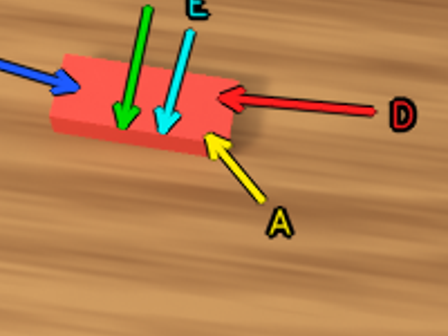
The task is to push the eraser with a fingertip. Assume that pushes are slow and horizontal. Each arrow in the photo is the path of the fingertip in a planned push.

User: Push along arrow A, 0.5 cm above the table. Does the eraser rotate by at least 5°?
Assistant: Yes.
